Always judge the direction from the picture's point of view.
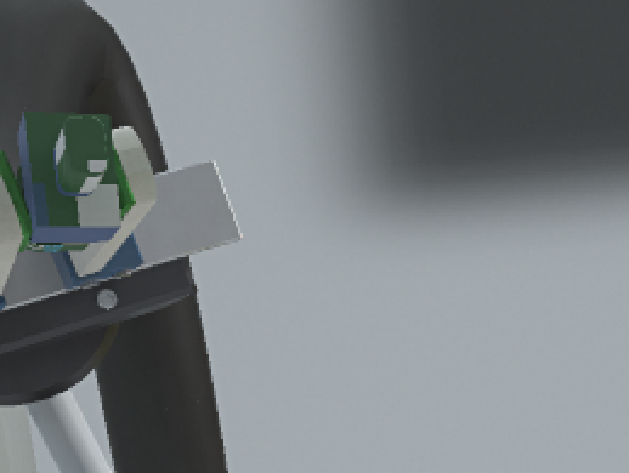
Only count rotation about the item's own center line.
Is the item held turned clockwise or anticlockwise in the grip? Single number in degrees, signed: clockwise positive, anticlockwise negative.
16
